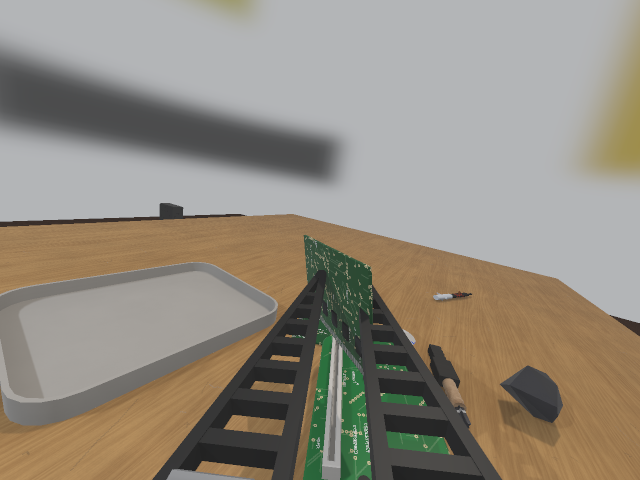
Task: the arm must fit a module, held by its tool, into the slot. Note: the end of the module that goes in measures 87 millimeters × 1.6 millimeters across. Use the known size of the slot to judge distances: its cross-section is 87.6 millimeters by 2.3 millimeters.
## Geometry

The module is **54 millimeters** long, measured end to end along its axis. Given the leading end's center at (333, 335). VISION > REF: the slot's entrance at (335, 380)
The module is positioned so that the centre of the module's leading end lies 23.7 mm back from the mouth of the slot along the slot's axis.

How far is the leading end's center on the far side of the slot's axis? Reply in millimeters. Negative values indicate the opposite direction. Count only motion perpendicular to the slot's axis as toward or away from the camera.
8.0

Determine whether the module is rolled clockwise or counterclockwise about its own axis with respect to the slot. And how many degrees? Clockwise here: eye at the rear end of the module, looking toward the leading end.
Counterclockwise, 26 degrees

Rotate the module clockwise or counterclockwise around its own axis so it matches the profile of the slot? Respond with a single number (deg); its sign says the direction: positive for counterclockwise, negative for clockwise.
-26

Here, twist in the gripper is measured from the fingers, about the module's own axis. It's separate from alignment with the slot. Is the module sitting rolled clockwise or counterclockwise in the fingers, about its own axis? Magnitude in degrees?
Counterclockwise, 26 degrees

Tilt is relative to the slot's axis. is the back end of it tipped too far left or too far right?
left

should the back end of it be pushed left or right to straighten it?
right

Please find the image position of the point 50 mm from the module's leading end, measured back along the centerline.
(328, 252)

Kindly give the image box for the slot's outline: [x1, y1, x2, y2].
[329, 337, 339, 456]

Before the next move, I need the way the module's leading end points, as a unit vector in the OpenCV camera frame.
[0.06, 0.98, 0.20]

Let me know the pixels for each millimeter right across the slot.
1.7

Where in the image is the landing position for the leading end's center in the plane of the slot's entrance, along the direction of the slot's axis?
(331, 370)
